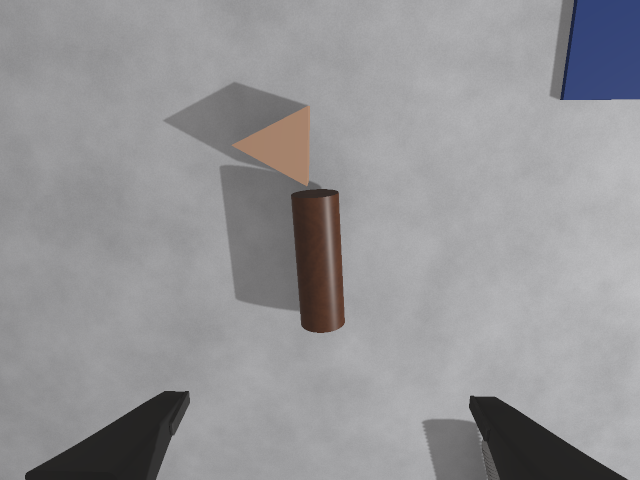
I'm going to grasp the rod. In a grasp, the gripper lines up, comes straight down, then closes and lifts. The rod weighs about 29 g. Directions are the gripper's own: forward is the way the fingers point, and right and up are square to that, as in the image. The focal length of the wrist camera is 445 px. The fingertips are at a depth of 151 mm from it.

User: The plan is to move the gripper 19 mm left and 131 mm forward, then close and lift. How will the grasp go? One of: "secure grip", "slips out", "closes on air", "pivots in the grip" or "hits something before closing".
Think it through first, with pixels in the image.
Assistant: Open fingertips: (223, 265) and (375, 267)
Their height above the table: 5 mm
Way in: clear.
The fingers overlap it by 23 mm from their tips.
Width at the pads: 27 mm
Once gripped, the pads press on it head-on.
Weight: about 29 g
Center of mass: (319, 260), 8 mm horizontally from the middle of where it's gripped
The pads can hold that.
Answer: secure grip

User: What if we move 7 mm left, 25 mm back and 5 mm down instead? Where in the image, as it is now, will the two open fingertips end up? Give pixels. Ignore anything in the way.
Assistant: (142, 461) and (469, 468)

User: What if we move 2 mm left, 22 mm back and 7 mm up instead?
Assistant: (157, 424) and (486, 430)

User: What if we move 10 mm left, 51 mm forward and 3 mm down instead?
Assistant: (201, 331) and (411, 334)

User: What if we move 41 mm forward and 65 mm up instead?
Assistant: (208, 187) and (454, 189)

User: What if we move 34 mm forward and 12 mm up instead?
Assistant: (212, 319) and (447, 322)

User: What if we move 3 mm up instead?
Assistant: (189, 387) and (470, 392)

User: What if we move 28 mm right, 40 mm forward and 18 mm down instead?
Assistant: (283, 376) and (502, 380)
